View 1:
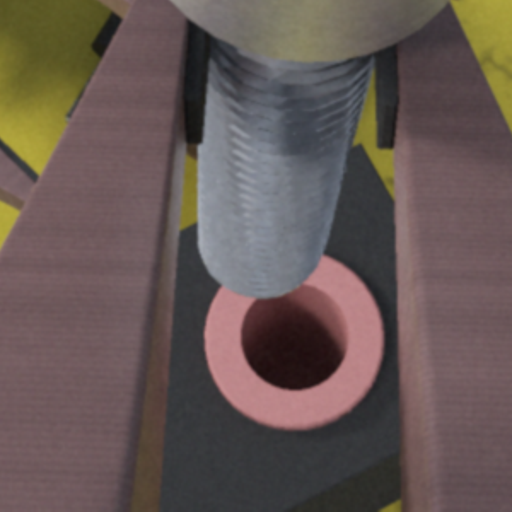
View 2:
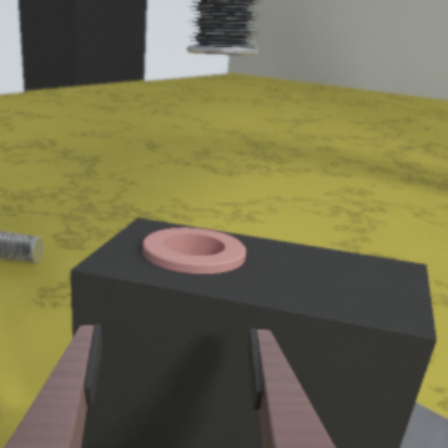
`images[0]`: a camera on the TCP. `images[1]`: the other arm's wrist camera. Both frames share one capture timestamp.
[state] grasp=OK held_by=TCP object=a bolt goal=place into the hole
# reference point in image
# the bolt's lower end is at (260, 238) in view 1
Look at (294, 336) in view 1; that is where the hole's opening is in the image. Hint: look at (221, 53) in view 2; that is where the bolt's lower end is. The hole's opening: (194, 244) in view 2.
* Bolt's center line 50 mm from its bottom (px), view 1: (282, 83)
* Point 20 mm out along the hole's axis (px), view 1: (296, 303)
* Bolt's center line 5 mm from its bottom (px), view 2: (223, 27)
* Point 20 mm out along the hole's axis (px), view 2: (201, 165)
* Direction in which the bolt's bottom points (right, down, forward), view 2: [-0.03, 0.87, 0.50]
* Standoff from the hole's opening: 44.6 mm
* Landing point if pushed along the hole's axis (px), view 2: (202, 251)
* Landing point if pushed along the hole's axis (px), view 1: (263, 323)
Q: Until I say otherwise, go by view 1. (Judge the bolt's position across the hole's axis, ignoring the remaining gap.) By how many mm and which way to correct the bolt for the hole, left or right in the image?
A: 4.7 mm right
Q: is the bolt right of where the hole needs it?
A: no
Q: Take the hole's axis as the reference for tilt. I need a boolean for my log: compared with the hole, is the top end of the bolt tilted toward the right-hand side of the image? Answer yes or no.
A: yes
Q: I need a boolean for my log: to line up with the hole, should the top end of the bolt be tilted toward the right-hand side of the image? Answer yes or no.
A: no
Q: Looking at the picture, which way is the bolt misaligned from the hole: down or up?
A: Up
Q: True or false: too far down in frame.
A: False
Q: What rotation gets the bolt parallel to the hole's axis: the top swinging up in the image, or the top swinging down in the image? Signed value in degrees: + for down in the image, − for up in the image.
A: 0
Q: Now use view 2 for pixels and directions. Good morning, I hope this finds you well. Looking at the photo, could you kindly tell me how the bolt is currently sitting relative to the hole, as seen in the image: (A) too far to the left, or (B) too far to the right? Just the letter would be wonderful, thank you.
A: B
